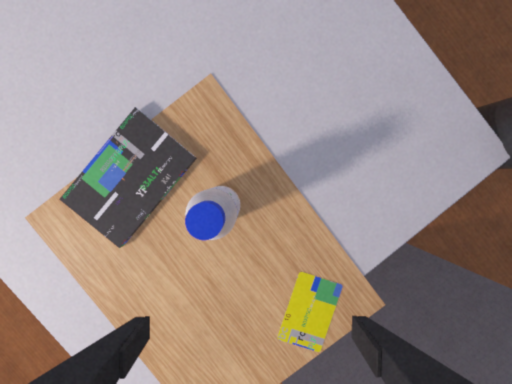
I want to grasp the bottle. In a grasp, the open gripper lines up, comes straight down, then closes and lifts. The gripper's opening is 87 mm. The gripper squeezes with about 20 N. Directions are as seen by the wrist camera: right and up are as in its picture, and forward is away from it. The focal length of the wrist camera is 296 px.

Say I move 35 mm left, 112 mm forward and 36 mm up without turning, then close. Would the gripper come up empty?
No.

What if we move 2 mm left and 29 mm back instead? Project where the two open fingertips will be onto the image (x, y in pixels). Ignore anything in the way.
(113, 367) and (373, 366)

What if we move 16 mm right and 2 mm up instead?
(187, 322) and (388, 322)
